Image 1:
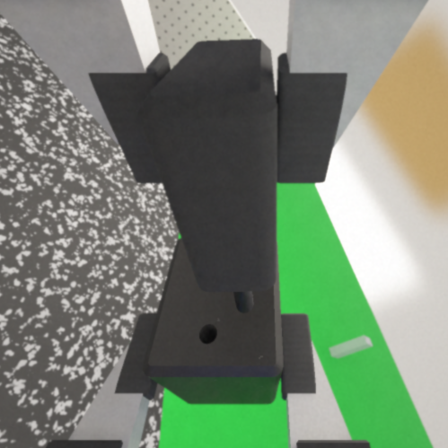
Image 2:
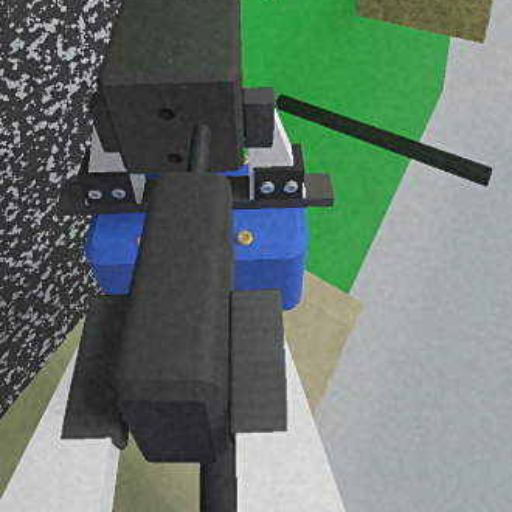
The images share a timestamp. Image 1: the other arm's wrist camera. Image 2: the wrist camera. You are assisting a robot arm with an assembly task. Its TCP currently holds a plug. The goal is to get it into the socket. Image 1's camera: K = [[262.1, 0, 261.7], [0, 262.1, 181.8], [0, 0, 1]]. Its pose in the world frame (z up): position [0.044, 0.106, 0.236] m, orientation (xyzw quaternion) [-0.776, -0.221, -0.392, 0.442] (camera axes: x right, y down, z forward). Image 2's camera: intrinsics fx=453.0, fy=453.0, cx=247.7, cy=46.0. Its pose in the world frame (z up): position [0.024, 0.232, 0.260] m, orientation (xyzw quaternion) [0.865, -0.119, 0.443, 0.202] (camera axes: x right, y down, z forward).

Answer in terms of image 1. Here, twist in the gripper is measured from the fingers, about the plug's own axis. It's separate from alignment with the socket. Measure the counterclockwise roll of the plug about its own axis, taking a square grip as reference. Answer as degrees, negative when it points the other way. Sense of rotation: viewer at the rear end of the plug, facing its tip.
0
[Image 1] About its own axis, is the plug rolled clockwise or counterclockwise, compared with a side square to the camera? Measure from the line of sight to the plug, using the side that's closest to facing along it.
clockwise
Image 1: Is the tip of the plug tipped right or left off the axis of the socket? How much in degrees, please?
right, 1°
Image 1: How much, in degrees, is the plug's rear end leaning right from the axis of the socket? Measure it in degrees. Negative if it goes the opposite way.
-1
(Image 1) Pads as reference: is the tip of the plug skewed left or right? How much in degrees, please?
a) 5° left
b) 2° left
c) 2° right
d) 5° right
c
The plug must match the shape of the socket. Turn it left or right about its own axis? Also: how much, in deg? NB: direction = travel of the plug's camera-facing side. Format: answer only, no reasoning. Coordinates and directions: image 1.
0°
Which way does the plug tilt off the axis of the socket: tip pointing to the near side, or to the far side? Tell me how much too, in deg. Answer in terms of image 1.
near side, 6°
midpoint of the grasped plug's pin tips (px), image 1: (246, 271)
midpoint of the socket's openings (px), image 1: (213, 297)
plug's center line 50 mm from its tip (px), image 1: (224, 93)
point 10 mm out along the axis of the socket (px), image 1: (208, 282)
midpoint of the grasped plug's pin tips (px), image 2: (204, 156)
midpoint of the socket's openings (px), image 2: (170, 137)
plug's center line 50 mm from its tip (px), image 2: (177, 395)
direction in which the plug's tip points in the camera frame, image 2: [0.01, -0.57, 0.82]
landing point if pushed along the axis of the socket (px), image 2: (206, 128)
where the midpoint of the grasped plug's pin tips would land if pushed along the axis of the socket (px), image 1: (247, 285)
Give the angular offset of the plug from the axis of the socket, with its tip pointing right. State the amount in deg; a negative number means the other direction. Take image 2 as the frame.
3
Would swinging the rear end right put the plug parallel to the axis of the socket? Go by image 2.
yes
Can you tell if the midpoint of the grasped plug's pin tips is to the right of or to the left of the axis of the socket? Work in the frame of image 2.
right
